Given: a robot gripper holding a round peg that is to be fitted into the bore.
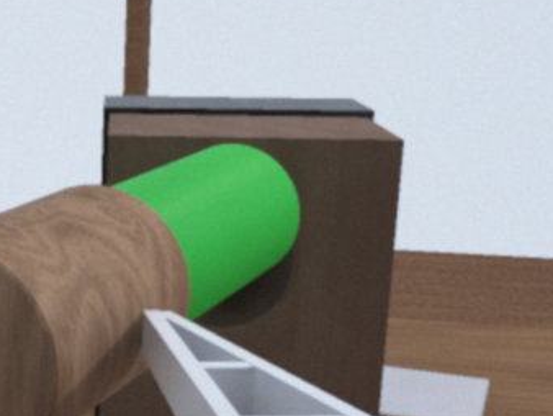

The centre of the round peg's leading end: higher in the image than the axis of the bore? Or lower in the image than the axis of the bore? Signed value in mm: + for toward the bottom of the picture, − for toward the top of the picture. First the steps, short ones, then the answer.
Tip at (233, 210), bore at (223, 262)
Gap along the axis ≈ 15.8 mm
Pushed straight in, it lands at (226, 197)
Its miss has a component of 65.2 px toward the top of the picture
Scale that way ≈ 4.34 px/mm
Offset = 65.2 / 4.34 = 15.0 mm
So: -15.0
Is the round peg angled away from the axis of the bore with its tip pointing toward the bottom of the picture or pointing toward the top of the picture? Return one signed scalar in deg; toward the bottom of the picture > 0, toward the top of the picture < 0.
-2
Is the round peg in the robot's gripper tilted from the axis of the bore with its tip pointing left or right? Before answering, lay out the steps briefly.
Tip at (233, 210)
50 mm back along its center line: (133, 263)
If it were straight, that would be at (258, 264)
The difference has a component of 122.6 px left
At about 5.73 px/mm, that's 122.6 / 5.73 = 21.4 mm
Its rear end leans asin(21.4 / 50) = 25° that way, so its tip points right
So: Right
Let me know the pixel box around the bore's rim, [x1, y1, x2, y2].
[154, 195, 293, 328]
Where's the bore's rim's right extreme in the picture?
(293, 264)
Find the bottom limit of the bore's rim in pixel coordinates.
(219, 328)
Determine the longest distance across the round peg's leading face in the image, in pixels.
135
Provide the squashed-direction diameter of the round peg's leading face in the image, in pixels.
126
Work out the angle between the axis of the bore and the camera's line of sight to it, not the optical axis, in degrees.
14
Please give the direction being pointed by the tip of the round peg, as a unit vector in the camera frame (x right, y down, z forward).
[0.54, -0.24, 0.81]
